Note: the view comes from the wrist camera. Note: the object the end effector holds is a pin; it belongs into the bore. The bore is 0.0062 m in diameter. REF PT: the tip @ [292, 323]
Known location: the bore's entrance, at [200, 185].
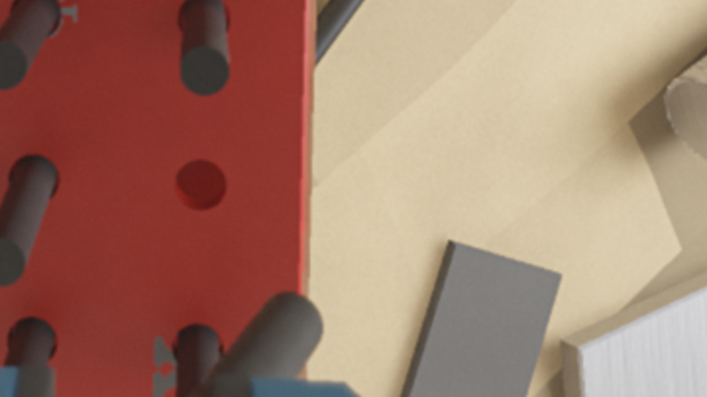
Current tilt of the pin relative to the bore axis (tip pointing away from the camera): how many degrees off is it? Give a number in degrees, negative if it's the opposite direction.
+2
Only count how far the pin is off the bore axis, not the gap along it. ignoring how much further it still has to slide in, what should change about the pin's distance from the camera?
make it farther
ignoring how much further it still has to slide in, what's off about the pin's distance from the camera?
it's too close
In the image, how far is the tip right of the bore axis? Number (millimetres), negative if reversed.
+7
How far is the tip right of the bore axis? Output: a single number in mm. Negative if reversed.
+7
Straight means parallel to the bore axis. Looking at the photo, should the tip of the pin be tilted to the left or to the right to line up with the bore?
To the left.
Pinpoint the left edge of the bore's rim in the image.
[174, 186]
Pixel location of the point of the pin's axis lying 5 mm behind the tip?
[273, 348]
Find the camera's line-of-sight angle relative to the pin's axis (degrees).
26°
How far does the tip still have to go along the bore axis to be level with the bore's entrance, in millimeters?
60 mm
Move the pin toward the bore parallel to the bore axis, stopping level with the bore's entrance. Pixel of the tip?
[258, 121]
